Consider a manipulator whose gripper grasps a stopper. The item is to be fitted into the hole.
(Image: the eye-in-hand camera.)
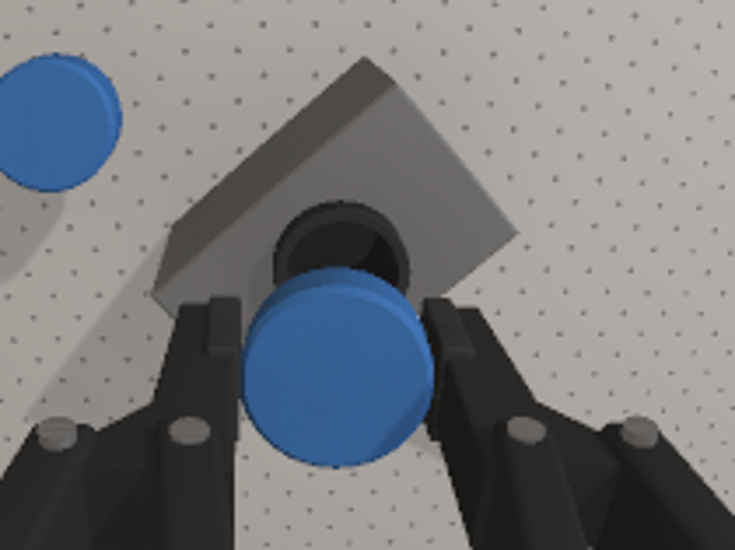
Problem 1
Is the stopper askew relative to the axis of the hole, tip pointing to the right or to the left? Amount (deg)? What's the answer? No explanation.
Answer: Right, 4 degrees
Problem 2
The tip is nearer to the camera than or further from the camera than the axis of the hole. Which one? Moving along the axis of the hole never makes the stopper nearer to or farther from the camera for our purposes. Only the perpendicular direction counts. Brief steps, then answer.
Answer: Tip at (336, 316), hole at (342, 276)
Gap along the axis ≈ 8.1 mm
Pushed straight in, it lands at (332, 299)
Its miss has a component of 20.0 px further from the camera
Scale that way ≈ 5.27 px/mm
Offset = 20.0 / 5.27 = 3.8 mm
=> Further
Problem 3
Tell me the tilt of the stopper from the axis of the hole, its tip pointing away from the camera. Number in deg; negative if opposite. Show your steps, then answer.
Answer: If it were straight, the stopper would be seen about 23° from end-on
It's seen about 17° from end-on
Its back end leans 23 - 17 = 6° nearer to the camera, so its tip points further from the camera
=> +6
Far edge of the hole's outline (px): (354, 326)
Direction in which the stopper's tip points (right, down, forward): [0.09, -0.34, 0.93]
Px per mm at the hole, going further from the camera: 5.3
